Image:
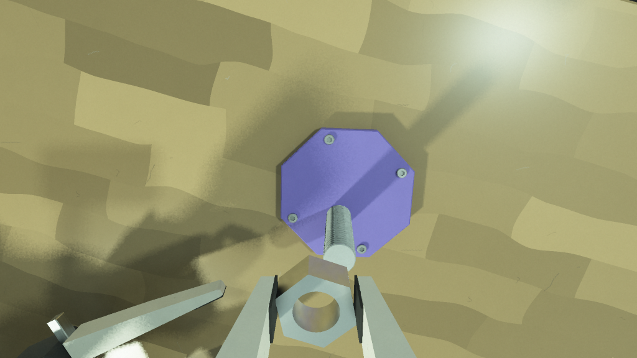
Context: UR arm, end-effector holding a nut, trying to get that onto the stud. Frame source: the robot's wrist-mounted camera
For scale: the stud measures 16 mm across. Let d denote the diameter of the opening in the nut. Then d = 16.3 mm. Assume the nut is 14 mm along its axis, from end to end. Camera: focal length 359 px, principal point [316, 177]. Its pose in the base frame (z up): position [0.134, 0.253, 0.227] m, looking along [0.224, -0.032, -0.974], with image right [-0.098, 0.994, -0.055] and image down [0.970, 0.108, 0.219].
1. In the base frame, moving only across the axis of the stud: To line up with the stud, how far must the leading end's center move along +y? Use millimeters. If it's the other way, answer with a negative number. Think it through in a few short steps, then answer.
Move right ≈ 9.1 mm, along [-0.07, 1.00, 0.00]
Move farther from the camera ≈ 3.3 mm, along [1.00, 0.07, 0.00]
y: 9.1 × 1.0 + 3.3 × 0.07 = 9.3 mm
Final answer: 9.3

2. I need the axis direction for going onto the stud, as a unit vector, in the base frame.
[0.00, 0.00, -1.00]

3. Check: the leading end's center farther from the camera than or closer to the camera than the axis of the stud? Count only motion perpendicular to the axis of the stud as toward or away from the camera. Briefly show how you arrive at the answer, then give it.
Leading end at [316, 289], stud at [339, 259]
Gap along the axis ≈ 33.6 mm
Pushed straight on, it lands at [320, 251]
Its miss has a component of 6.6 px closer to the camera
Scale that way ≈ 1.98 px/mm
Offset = 6.6 / 1.98 = 3.3 mm
Final answer: closer

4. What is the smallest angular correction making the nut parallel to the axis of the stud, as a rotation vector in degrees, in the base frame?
[3, -3, 0]

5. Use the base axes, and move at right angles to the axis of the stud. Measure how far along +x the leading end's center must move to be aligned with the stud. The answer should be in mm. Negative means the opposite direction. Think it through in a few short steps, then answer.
Move right ≈ 9.1 mm, along [-0.07, 1.00, 0.00]
Move farther from the camera ≈ 3.3 mm, along [1.00, 0.07, 0.00]
x: 9.1 × -0.07 + 3.3 × 1.0 = 2.7 mm
Final answer: 2.7

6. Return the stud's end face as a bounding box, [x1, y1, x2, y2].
[324, 244, 354, 273]

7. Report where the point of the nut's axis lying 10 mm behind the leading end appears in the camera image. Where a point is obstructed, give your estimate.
[316, 305]

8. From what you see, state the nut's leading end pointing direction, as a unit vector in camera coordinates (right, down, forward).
[0.00, -0.28, 0.96]

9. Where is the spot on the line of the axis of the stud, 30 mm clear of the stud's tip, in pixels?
[340, 293]

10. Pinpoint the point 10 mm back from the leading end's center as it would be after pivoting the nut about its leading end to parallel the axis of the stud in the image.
[314, 304]

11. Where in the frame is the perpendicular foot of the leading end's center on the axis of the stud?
[340, 298]
